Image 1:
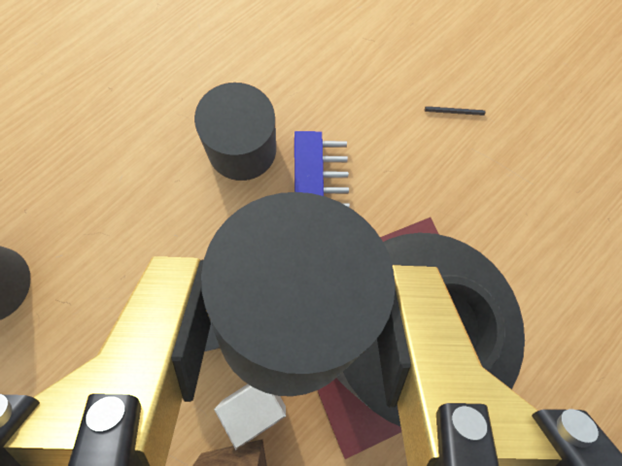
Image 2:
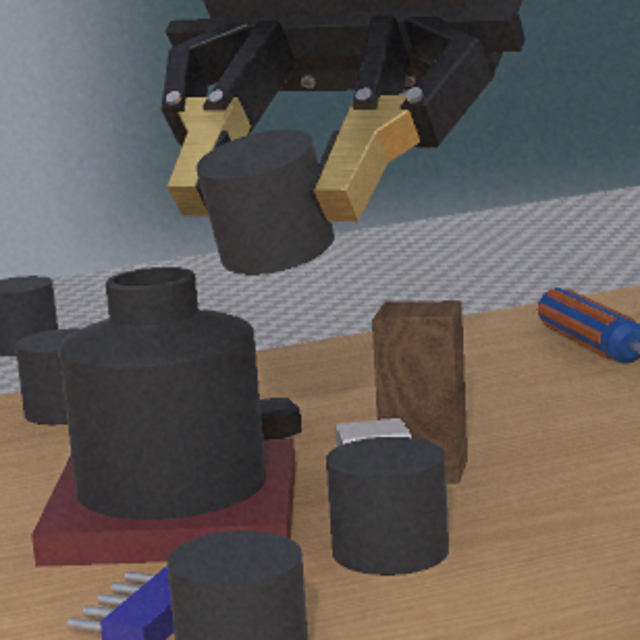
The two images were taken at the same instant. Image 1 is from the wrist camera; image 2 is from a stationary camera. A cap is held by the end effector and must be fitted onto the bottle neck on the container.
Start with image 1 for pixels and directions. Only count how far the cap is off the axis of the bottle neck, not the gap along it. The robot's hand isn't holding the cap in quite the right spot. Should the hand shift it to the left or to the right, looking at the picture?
It should shift it to the right.
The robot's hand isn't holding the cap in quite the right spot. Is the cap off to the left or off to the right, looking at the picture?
It's off to the left.
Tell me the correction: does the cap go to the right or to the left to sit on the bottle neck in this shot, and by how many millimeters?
To the right, 45 millimeters
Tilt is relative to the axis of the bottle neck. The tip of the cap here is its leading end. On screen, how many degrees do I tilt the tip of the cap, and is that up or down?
14°, up
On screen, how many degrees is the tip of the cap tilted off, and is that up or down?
14°, down
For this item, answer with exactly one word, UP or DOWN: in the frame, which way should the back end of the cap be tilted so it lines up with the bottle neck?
DOWN
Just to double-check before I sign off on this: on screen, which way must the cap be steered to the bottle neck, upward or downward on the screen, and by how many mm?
Downward, 1 mm
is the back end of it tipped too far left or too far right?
right
